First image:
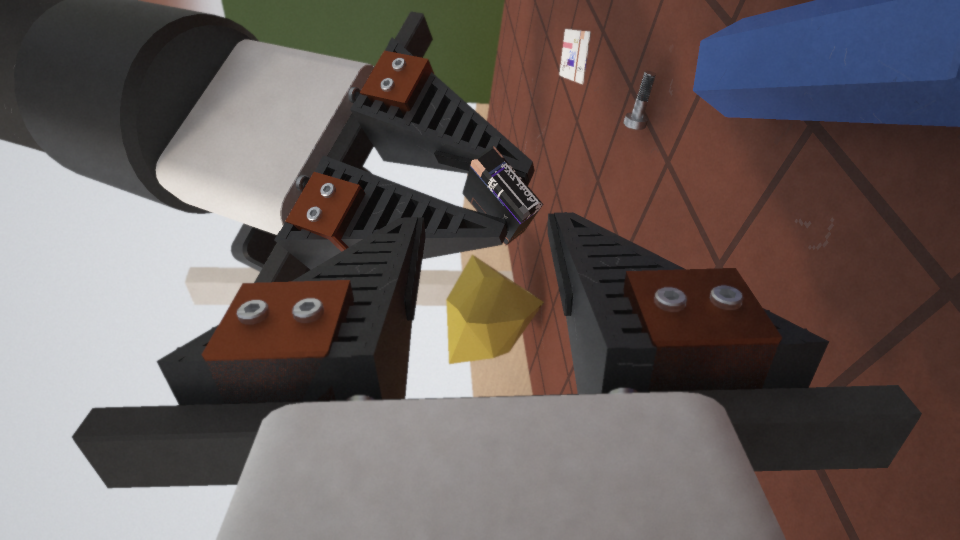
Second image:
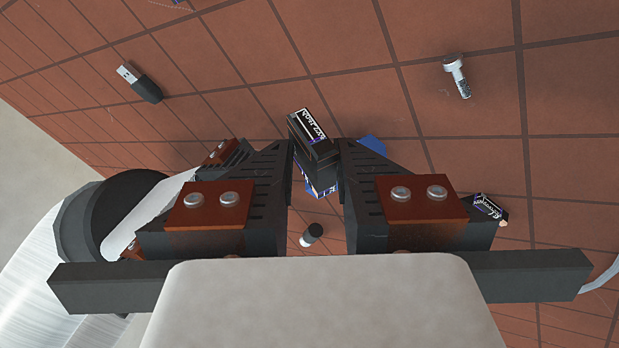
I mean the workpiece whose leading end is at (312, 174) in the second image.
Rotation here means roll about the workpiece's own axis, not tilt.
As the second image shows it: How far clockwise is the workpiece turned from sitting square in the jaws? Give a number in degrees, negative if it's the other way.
-27.1
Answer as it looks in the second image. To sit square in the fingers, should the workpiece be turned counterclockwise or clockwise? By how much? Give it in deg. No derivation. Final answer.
clockwise, 27.1°
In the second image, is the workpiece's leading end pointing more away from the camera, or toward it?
away
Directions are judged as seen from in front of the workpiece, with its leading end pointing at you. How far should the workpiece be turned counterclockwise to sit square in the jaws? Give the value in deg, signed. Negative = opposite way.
27.1
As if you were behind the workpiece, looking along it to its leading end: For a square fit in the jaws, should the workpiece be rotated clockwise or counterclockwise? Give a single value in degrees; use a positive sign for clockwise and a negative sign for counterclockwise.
27.1
